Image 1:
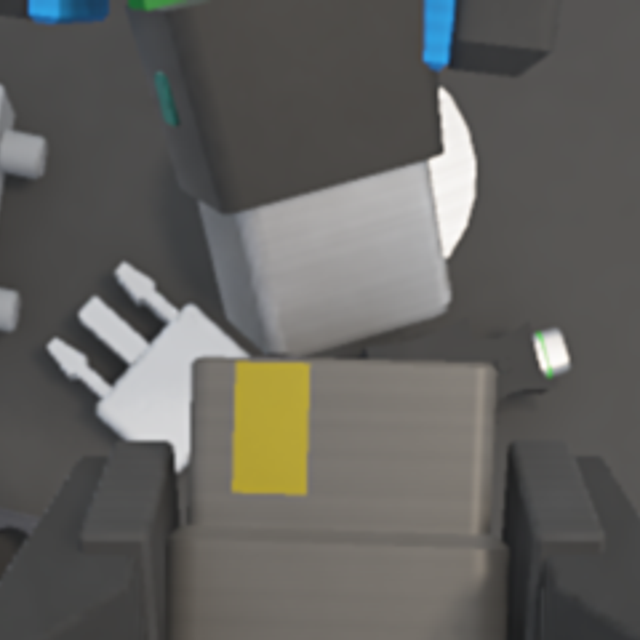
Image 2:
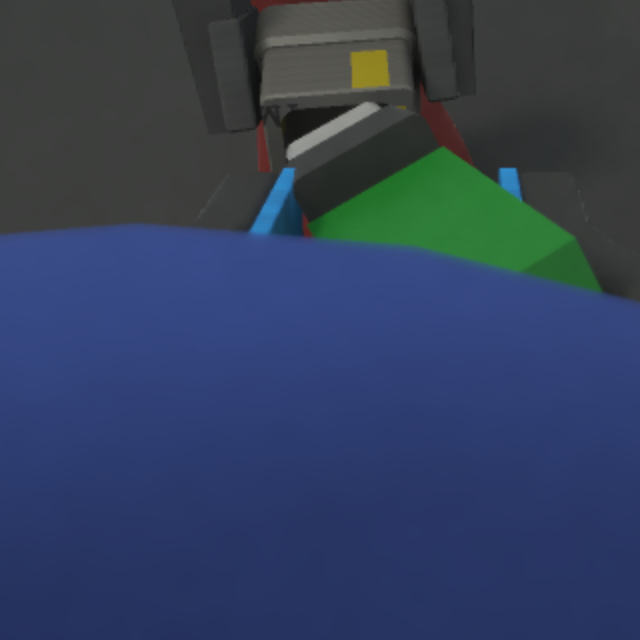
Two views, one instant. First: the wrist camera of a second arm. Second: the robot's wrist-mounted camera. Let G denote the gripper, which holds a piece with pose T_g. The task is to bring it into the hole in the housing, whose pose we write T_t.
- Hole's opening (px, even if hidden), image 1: (350, 379)
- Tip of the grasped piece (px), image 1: (336, 316)
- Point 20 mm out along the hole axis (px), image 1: (359, 127)
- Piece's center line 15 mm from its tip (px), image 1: (297, 121)
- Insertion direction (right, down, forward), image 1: [-0.03, 1.00, 0.07]
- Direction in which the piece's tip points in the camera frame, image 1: [0.19, 0.85, 0.50]
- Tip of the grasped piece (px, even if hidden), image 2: (351, 165)
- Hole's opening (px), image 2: (343, 151)
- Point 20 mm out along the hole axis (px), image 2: (345, 244)
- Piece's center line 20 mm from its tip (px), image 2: (379, 197)
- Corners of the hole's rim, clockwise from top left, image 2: (278, 110), (397, 101), (402, 189), (292, 198)
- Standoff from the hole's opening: 4.8 mm
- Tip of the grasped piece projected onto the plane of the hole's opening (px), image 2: (350, 145)
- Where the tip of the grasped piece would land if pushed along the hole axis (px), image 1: (334, 377)
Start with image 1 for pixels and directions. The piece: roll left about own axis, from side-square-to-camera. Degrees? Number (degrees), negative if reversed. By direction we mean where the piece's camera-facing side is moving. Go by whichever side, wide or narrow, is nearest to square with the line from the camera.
-15
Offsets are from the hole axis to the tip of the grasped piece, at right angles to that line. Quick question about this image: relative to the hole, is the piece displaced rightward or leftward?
It's displaced leftward.
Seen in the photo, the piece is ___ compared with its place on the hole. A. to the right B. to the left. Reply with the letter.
B
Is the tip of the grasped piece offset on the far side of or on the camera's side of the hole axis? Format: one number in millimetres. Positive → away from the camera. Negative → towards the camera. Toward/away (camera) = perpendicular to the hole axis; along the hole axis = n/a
-1.0
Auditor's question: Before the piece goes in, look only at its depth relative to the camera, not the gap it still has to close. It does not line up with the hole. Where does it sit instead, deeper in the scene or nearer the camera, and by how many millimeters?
Nearer the camera, 1.0 mm
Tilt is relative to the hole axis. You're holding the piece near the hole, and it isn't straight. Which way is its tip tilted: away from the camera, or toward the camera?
away
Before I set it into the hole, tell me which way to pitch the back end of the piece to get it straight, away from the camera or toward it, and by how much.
Away from the camera by 27°
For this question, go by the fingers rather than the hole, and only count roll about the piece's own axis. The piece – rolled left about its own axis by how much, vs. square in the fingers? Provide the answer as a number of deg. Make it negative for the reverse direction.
-27
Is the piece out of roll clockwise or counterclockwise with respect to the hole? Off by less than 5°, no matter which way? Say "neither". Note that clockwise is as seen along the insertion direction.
Counterclockwise
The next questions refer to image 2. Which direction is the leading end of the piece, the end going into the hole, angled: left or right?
left
